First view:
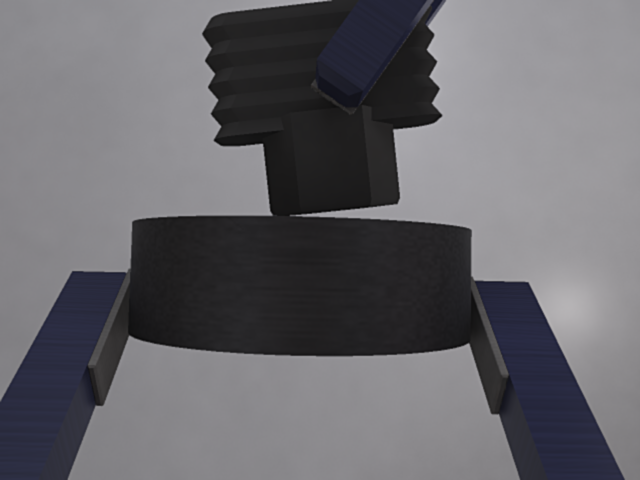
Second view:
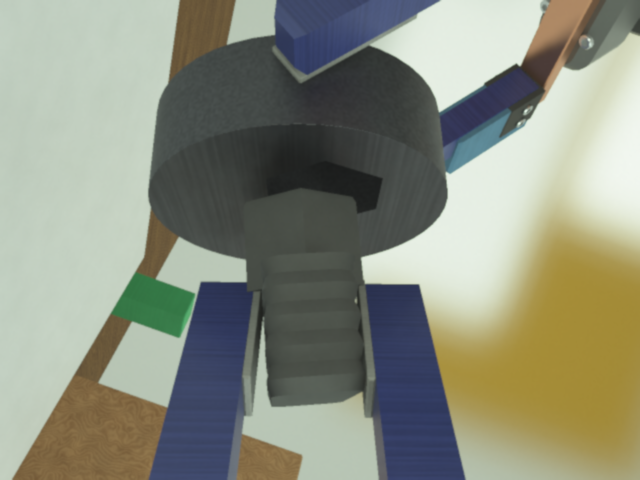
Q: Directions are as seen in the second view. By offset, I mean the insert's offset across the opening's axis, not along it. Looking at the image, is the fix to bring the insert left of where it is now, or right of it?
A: The fix is to bring it right.
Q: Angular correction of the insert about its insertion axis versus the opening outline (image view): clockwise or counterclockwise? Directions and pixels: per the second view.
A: counterclockwise
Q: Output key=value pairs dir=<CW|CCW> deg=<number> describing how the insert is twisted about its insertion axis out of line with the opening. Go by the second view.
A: dir=CW deg=2
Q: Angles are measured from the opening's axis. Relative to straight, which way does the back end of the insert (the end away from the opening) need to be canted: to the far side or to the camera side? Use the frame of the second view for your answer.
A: Camera side
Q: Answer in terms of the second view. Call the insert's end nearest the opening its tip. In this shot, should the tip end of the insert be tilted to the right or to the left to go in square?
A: It should be tilted to the right.
